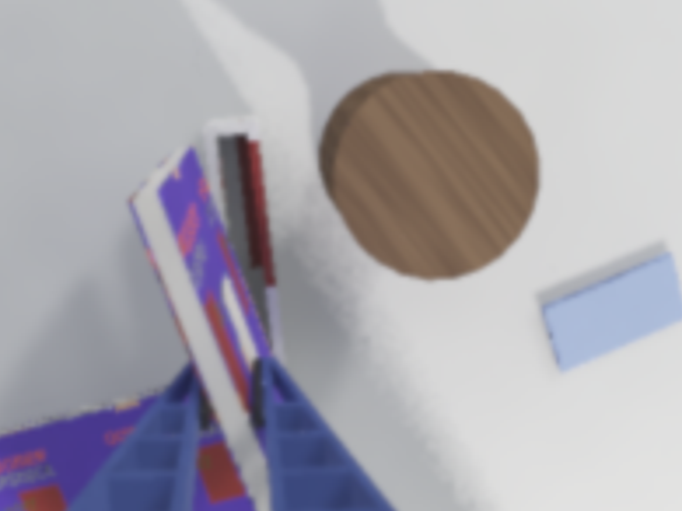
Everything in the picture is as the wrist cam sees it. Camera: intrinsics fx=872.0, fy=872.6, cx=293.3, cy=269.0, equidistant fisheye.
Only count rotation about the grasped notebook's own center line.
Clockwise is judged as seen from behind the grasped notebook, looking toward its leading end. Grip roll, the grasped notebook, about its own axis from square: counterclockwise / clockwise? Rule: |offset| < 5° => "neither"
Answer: Counterclockwise
